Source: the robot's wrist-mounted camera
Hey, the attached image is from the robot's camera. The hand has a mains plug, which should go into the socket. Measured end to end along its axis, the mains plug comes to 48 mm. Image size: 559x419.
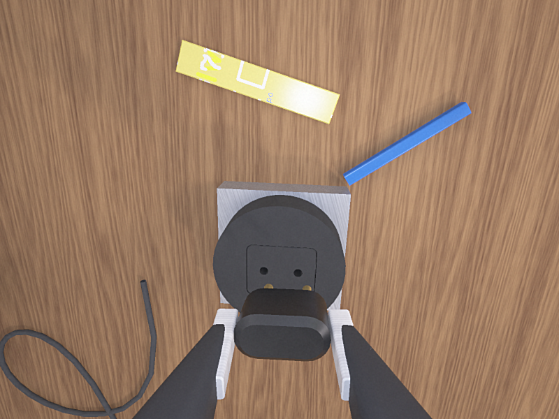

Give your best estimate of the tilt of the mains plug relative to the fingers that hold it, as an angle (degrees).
8°
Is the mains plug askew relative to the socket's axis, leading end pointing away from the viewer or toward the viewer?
Away
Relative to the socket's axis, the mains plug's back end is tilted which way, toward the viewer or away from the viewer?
Toward
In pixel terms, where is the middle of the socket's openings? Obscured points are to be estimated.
[280, 272]
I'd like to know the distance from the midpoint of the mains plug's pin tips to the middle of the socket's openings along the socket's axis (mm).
19.6 mm
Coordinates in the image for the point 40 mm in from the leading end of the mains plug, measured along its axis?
[282, 330]
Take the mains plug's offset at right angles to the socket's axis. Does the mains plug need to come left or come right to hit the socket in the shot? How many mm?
Left, 4.7 mm
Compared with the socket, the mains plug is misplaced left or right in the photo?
Right
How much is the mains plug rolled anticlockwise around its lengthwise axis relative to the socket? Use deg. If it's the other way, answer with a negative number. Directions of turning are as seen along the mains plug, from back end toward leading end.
2
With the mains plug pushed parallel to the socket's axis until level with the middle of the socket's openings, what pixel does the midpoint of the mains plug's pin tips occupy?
[289, 269]
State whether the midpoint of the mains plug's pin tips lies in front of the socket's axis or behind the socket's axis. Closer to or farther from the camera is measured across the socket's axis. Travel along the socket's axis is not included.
In front
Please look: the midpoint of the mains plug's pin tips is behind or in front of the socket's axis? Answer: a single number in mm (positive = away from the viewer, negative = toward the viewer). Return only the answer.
-2.2
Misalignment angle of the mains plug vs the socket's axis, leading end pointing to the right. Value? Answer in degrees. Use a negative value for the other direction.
1
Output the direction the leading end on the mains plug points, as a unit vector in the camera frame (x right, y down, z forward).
[0.08, -0.18, 0.98]
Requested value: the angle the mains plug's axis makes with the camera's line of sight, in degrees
24°
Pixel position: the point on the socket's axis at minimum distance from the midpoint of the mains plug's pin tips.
[278, 290]
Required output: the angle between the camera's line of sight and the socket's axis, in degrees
29°
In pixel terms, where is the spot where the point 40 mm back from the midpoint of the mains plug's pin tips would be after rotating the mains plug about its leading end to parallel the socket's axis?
[282, 342]
